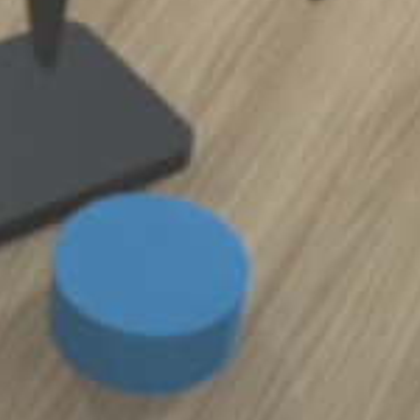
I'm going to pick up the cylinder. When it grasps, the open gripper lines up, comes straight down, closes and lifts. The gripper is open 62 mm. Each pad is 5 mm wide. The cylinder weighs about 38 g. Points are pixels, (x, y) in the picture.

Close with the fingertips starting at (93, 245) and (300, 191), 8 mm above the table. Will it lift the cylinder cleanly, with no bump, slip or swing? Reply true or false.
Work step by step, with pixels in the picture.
Way in: a finger hits the cylinder at (94, 204).
Answer: false
